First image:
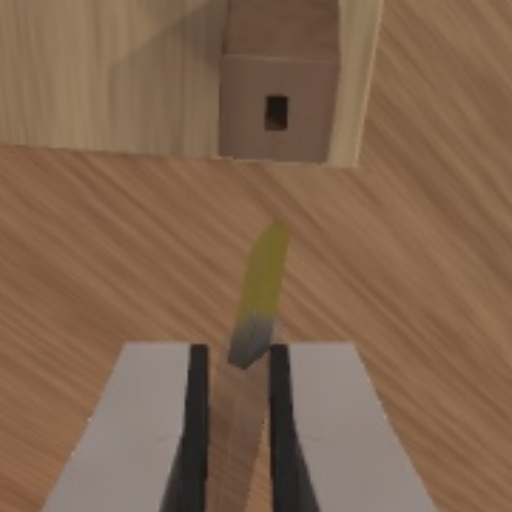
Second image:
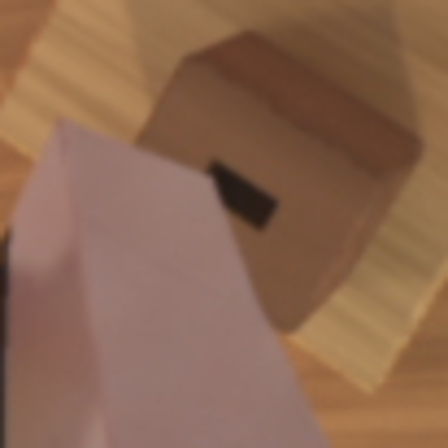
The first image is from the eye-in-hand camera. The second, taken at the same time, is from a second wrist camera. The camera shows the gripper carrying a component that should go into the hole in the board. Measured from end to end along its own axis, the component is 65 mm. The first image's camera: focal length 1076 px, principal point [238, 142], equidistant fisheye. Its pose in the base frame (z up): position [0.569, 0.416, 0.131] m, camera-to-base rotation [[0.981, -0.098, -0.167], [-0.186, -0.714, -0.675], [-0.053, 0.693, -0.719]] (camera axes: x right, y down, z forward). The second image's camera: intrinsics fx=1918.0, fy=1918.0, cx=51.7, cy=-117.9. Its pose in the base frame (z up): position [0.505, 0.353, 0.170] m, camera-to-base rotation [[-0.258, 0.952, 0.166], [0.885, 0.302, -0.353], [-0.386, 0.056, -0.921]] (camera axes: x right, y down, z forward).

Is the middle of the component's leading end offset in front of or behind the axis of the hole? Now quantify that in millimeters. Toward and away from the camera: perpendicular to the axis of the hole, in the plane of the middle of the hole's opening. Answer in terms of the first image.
1.5 mm in front
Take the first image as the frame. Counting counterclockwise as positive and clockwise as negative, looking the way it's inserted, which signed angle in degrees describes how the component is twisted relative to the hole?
-24°
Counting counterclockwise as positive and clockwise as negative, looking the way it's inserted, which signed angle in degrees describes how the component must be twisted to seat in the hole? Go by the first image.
24°
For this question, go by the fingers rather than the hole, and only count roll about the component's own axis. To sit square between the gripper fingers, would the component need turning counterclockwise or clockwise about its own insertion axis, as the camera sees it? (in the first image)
Counterclockwise
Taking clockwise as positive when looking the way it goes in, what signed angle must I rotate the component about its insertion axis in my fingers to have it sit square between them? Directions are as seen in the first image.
-27°
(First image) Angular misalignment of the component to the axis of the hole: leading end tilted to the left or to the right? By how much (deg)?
6° right
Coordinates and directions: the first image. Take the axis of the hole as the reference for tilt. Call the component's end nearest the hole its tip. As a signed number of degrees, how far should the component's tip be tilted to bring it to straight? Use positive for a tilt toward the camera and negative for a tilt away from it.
-2°
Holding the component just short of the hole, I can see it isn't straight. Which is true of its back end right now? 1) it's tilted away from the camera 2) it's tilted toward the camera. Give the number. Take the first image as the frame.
1
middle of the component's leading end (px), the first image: [272, 229]
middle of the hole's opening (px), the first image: [276, 113]
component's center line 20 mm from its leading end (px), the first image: [245, 369]
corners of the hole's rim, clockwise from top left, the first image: [266, 94], [289, 96], [286, 131], [263, 129]
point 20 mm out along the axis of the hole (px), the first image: [272, 223]
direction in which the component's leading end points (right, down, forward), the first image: [0.16, -0.71, 0.69]
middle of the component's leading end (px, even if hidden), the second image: [160, 272]
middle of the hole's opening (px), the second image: [237, 195]
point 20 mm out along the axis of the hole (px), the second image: [153, 252]
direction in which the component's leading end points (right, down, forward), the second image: [0.36, 0.06, 0.93]
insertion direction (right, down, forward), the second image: [0.39, -0.06, 0.92]
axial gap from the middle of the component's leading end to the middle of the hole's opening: 22.3 mm
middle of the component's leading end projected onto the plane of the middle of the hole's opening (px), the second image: [253, 205]
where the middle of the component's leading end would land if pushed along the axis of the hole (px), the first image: [277, 105]
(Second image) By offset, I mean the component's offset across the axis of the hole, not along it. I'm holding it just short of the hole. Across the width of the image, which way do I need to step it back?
To the left.
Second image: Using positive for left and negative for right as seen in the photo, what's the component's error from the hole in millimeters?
-1.3 mm
